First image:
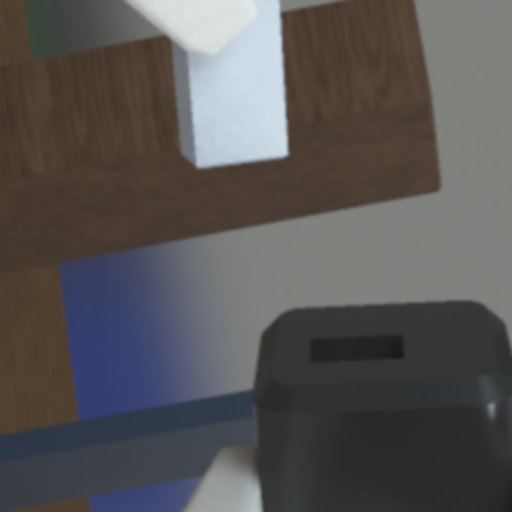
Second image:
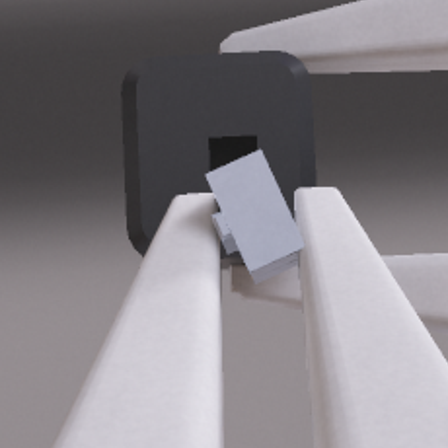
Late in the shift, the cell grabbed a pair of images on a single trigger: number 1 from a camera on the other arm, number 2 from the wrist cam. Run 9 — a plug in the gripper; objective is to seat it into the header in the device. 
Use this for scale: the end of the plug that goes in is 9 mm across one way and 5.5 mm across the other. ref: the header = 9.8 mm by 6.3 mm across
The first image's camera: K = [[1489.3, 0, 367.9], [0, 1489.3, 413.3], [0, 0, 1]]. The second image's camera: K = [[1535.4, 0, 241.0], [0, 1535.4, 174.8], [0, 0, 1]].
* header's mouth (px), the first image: (356, 348)
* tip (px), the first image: (234, 156)
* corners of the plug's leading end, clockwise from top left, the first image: (181, 156), (269, 144), (287, 157), (197, 169)
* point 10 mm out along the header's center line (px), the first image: (351, 257)
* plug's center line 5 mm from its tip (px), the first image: (230, 105)
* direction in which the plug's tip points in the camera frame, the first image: [0.03, 0.91, 0.42]
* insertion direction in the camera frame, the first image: [0.05, 0.90, 0.43]
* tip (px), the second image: (260, 238)
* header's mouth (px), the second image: (234, 173)
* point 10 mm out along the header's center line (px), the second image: (232, 162)
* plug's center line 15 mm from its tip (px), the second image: (257, 223)
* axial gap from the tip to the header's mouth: 21.9 mm
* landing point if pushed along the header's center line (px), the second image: (261, 254)
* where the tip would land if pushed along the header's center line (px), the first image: (252, 364)
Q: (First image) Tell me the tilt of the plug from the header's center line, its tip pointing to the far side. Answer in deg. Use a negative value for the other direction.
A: -1
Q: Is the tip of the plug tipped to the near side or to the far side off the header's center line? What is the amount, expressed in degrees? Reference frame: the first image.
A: 1 deg to the near side
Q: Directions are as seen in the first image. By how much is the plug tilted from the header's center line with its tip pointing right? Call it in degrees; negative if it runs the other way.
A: -1
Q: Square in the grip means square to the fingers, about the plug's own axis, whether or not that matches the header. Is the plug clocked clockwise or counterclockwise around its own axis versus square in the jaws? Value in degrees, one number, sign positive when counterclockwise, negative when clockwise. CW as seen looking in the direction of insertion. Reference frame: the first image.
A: 21
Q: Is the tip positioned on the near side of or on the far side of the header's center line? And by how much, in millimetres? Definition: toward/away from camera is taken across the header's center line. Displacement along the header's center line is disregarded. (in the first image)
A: 2.3 mm to the near side
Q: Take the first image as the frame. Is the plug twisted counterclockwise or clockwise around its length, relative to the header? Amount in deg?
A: 21 deg counterclockwise
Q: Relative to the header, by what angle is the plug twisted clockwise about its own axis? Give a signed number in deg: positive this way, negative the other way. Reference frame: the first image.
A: -21
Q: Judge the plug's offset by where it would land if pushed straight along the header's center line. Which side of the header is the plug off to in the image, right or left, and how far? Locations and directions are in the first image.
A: Left, 10.8 mm
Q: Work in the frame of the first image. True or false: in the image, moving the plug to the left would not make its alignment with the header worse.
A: False
